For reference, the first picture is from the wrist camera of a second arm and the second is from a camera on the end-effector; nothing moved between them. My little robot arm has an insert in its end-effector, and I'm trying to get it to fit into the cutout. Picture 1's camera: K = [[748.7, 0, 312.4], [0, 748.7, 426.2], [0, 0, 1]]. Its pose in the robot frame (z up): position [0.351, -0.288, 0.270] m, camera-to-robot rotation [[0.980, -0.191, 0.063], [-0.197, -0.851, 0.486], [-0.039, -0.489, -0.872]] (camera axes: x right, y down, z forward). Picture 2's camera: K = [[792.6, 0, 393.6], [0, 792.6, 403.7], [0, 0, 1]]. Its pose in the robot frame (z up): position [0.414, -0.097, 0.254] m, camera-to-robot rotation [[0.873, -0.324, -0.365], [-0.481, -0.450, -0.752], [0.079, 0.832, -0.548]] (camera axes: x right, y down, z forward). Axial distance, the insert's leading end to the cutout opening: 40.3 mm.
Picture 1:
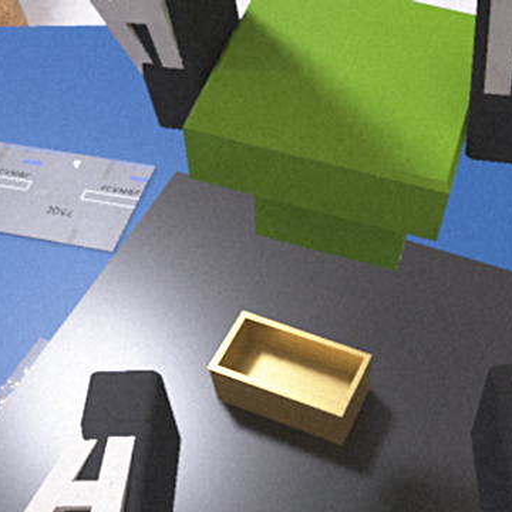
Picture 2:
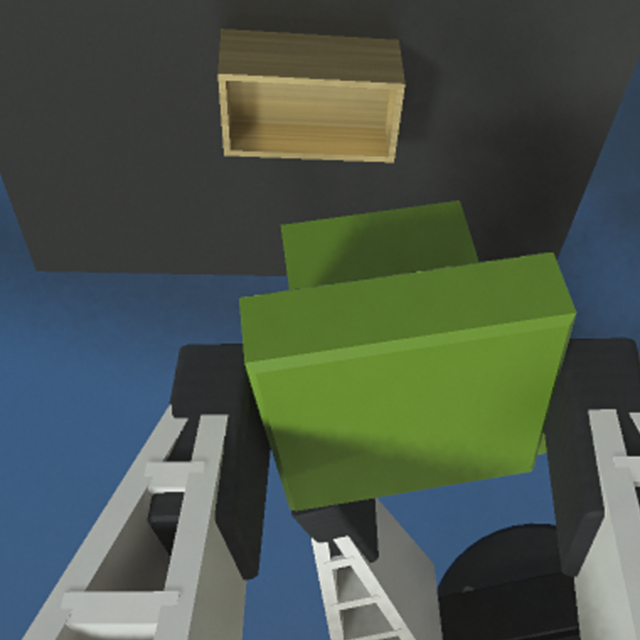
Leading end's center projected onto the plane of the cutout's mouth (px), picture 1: [335, 348]

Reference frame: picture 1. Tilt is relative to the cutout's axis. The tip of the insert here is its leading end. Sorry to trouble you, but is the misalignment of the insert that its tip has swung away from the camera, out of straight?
Yes

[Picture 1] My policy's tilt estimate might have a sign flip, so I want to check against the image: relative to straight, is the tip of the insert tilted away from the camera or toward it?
The tip is tilted away from the camera.
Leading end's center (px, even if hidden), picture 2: [371, 236]

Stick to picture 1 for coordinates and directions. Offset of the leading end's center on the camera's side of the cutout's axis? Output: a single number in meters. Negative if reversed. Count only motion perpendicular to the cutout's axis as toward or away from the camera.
-0.0030

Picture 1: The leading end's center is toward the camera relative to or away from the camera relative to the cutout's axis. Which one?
Away

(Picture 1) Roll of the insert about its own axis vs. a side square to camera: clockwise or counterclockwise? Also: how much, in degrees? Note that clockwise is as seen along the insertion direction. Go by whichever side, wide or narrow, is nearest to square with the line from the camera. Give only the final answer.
Clockwise, 11°
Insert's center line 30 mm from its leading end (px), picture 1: [346, 108]

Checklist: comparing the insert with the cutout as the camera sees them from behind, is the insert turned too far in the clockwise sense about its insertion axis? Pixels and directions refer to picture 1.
No

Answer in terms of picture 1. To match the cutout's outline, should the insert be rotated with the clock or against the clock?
with
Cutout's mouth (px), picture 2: [311, 120]
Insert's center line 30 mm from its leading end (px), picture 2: [404, 383]
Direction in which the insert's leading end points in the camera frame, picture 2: [-0.17, -0.83, 0.53]
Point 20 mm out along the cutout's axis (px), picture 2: [314, 188]

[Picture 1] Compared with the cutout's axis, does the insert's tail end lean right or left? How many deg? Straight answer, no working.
Right, 5°
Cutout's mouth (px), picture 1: [290, 361]
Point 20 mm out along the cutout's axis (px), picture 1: [284, 311]
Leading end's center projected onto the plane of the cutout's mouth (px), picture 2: [358, 88]
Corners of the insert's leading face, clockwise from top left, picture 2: [285, 224], [454, 201], [451, 248], [293, 270]
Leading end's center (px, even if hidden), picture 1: [333, 232]
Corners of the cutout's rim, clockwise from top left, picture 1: [245, 316], [364, 357], [338, 410], [215, 365]
